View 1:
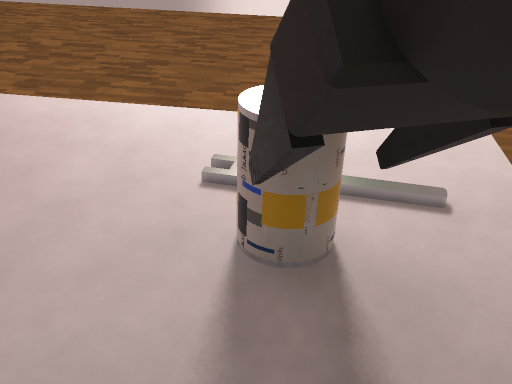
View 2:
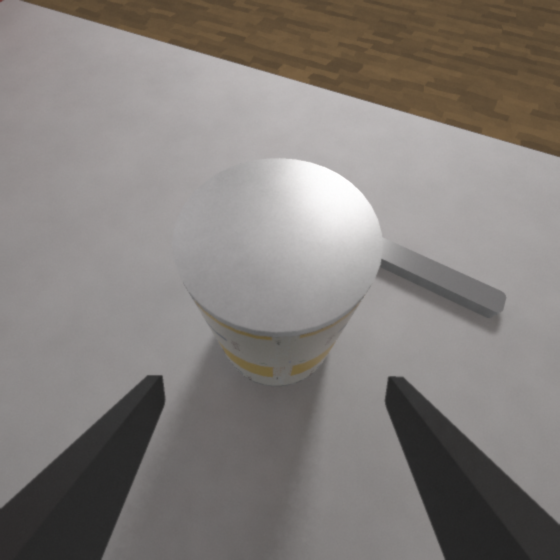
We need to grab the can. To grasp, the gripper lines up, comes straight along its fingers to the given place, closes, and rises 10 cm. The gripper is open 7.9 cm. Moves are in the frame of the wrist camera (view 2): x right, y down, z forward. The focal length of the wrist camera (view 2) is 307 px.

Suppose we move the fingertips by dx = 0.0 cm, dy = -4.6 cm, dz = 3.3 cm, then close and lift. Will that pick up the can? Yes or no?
Yes
